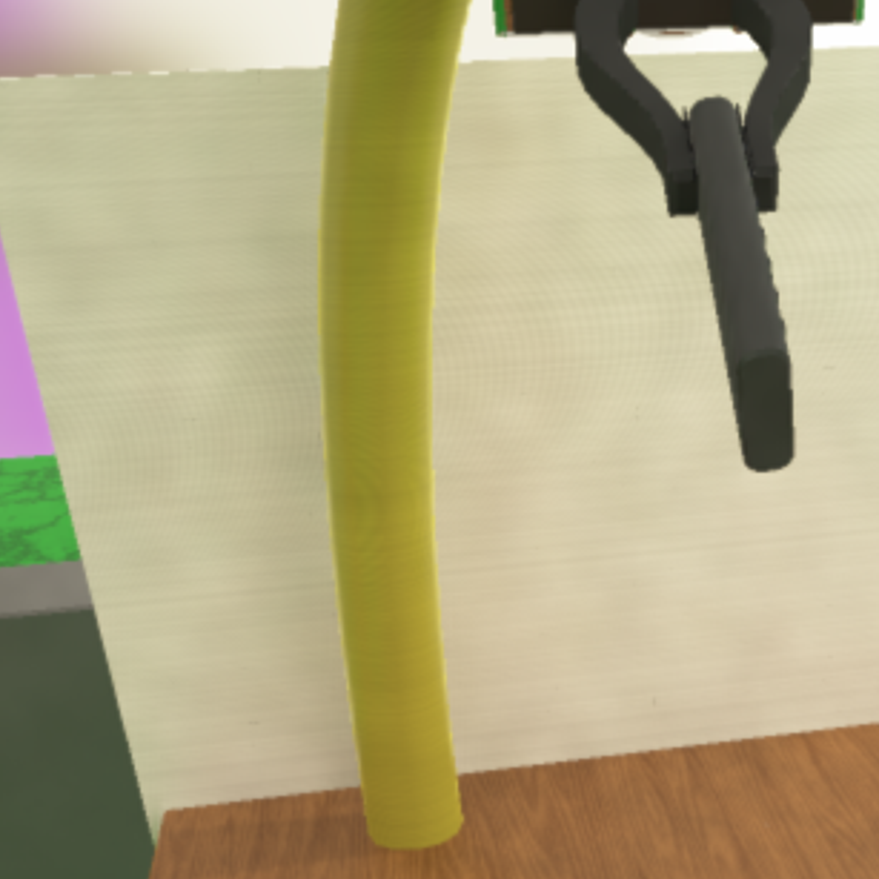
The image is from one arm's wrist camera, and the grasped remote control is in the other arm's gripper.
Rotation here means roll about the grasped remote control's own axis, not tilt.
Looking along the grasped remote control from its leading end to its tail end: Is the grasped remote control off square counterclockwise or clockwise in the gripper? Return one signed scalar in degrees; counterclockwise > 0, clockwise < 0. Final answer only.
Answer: +5
